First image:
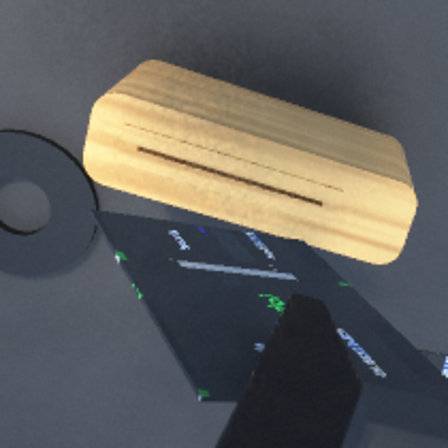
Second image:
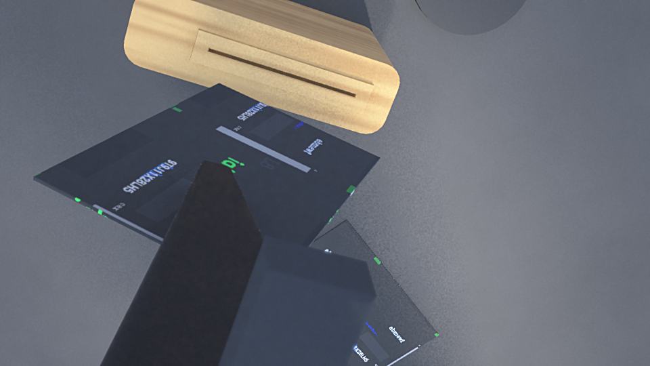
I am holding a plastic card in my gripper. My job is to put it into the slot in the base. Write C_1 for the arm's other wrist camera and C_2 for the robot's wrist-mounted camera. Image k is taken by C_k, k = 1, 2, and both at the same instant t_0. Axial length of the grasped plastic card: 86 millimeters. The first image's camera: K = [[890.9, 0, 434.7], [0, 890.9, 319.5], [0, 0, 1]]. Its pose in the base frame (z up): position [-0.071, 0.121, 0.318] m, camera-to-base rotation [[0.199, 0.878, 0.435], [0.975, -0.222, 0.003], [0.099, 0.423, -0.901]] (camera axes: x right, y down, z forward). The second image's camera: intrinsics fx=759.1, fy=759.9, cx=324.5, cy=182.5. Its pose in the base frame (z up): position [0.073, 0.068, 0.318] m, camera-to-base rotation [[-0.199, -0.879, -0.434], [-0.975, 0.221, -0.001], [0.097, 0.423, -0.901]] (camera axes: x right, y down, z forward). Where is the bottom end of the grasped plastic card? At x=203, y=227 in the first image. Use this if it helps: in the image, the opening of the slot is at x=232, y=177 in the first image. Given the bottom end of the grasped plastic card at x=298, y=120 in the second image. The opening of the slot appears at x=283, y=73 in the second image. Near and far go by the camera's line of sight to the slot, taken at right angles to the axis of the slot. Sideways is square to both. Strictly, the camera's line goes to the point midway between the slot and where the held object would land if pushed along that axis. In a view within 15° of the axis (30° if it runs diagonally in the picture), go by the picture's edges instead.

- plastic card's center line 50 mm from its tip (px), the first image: x=277, y=314
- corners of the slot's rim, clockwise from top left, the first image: x=142, y=147, x=319, y=201, x=317, y=205, x=141, y=151
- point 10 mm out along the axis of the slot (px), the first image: x=228, y=187
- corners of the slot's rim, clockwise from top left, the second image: x=212, y=49, x=353, y=93, x=352, y=96, x=211, y=52
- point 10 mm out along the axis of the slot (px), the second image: x=285, y=82
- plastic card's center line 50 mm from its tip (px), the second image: x=225, y=176
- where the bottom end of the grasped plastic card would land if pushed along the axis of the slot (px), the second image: x=289, y=75
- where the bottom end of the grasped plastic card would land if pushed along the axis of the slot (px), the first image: x=224, y=175

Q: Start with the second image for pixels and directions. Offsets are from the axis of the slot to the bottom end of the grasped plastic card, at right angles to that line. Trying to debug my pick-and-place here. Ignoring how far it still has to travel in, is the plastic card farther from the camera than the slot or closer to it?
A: Farther

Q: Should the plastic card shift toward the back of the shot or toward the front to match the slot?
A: Toward the front

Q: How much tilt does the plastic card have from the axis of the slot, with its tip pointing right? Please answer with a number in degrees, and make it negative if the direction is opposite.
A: 23

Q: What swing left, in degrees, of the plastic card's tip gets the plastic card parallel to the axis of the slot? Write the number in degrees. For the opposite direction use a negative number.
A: 23

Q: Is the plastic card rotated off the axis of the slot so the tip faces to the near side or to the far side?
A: far side

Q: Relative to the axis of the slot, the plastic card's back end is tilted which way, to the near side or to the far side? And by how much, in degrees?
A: near side, 8°

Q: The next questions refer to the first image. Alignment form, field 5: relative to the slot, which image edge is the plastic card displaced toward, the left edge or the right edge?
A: Left edge

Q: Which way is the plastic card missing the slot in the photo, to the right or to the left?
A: It's missing it to the left.
